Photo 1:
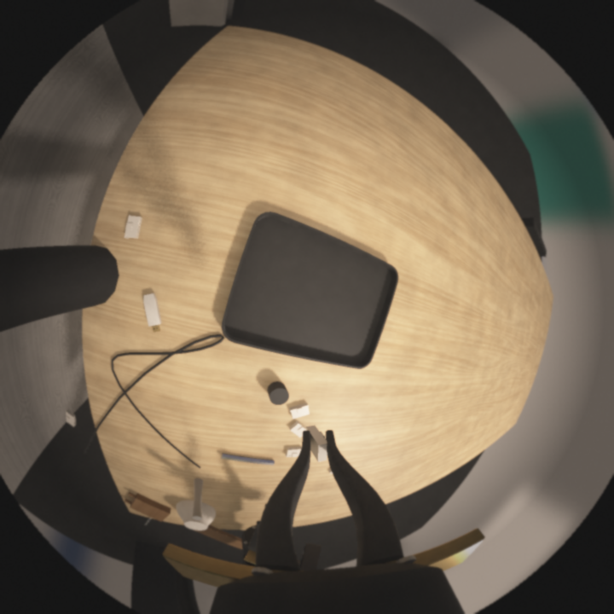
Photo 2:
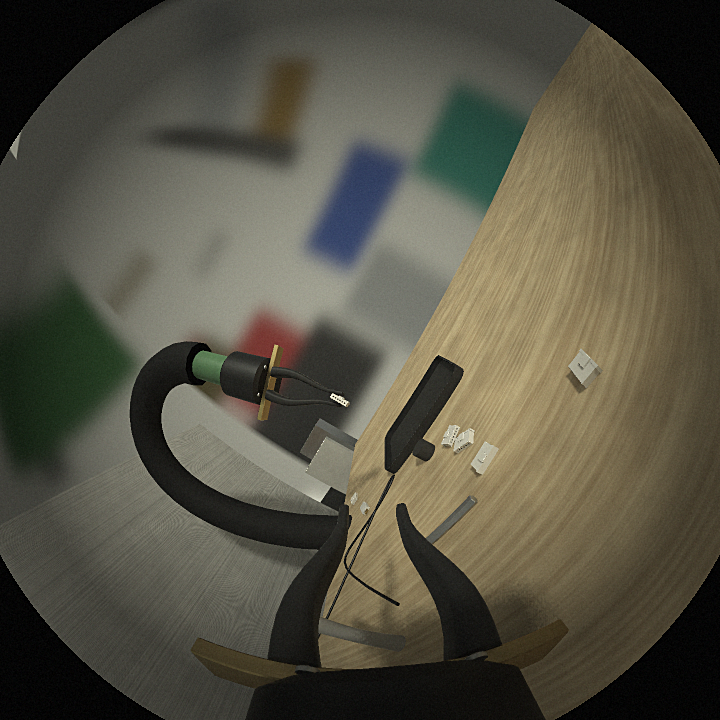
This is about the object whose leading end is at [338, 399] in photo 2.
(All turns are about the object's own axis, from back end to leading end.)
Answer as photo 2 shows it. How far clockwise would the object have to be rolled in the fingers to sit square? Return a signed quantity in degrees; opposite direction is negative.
-18.4
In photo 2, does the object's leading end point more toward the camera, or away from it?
toward
